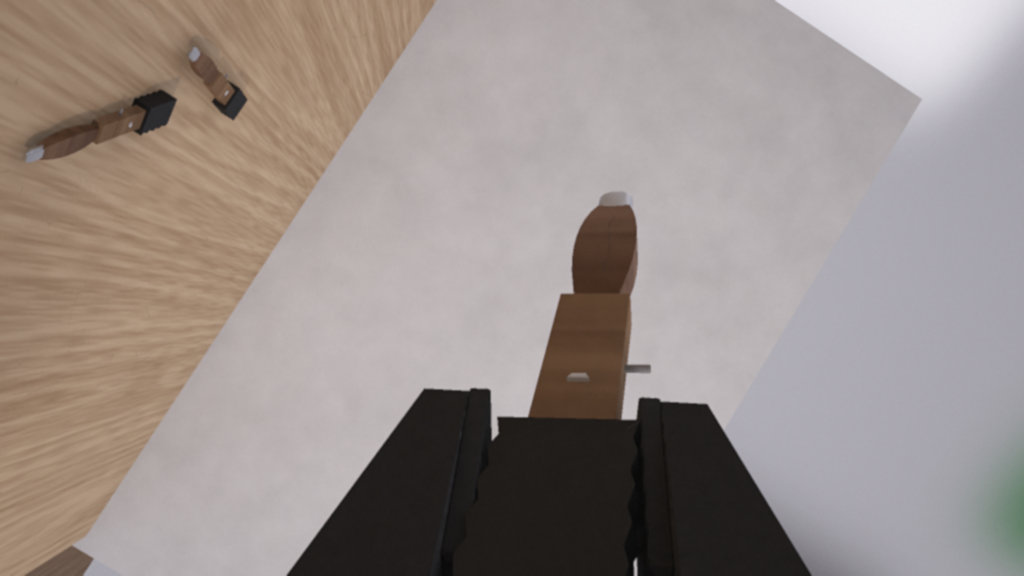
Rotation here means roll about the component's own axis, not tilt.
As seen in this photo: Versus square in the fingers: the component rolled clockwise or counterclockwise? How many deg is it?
Counterclockwise, 6°

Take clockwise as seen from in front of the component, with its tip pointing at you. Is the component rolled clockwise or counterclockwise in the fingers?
Clockwise

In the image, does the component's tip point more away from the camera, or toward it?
Away

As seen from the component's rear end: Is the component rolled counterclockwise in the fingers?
Yes
